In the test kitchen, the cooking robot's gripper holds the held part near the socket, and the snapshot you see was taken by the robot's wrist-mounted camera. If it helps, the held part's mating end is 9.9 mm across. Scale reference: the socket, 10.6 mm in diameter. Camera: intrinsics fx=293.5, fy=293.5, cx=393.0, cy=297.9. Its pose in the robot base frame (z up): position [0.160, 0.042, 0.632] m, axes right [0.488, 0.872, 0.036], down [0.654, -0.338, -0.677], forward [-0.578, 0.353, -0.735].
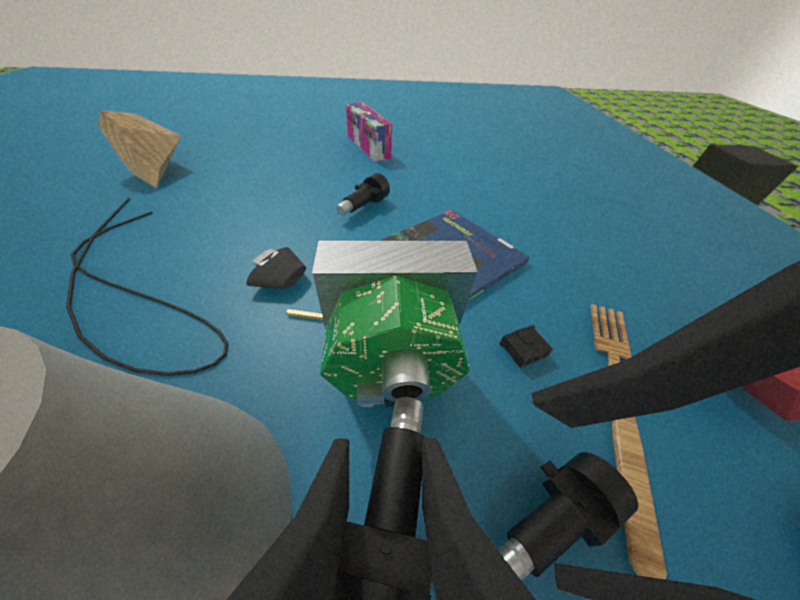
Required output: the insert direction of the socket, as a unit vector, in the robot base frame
[-0.90, 0.44, 0.00]

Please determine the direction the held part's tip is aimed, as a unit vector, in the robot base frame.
[-0.77, 0.64, -0.01]

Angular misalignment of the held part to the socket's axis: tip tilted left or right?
Right

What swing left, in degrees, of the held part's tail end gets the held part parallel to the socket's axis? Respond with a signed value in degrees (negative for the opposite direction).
-13

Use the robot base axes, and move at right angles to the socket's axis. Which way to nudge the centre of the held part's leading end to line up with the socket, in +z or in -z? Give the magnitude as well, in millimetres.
+z, 5.7 mm

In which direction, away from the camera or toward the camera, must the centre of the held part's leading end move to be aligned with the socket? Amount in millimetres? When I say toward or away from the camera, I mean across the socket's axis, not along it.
Toward, 5.8 mm

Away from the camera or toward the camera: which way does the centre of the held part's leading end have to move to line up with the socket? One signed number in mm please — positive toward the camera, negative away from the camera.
+5.8

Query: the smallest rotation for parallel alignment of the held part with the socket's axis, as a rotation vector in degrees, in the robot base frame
[0, 0, 14]

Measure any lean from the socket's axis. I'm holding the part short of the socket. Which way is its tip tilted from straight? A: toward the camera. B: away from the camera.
B

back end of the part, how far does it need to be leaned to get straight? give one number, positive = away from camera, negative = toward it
+2°

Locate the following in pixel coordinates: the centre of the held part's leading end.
(409,403)

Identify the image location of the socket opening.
(406,392)

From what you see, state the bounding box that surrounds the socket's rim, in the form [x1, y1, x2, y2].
[391, 385, 422, 399]

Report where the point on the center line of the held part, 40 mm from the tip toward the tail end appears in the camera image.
(386,551)

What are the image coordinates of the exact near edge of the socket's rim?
(406,385)

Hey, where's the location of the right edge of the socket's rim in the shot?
(422,391)

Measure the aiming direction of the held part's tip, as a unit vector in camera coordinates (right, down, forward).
[0.19, -0.71, 0.67]

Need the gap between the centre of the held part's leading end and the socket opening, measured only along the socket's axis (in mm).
1.4 mm

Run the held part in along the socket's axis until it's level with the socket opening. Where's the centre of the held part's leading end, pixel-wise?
(409,399)
